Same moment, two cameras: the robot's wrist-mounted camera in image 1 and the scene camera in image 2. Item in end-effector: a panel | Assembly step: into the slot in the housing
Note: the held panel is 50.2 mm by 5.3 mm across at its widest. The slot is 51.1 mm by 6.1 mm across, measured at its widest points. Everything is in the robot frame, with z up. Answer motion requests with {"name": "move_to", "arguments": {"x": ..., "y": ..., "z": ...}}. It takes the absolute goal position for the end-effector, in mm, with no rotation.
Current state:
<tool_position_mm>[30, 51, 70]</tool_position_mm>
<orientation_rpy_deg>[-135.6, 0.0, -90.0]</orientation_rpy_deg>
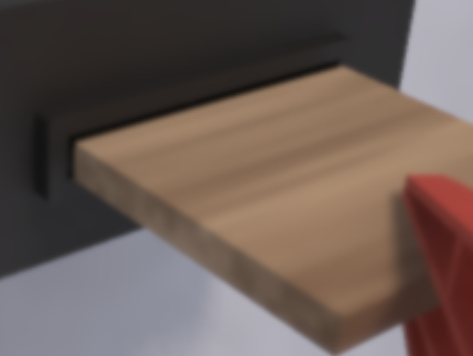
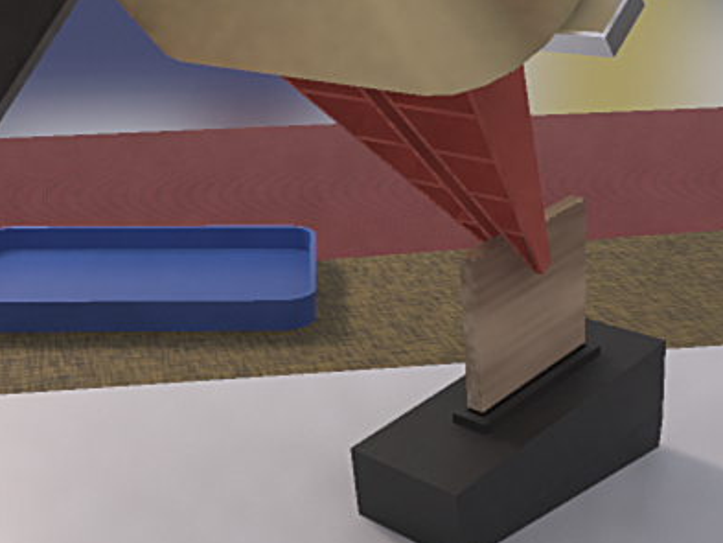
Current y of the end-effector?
51 mm
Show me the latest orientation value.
[-135.6, 0.0, -90.0]
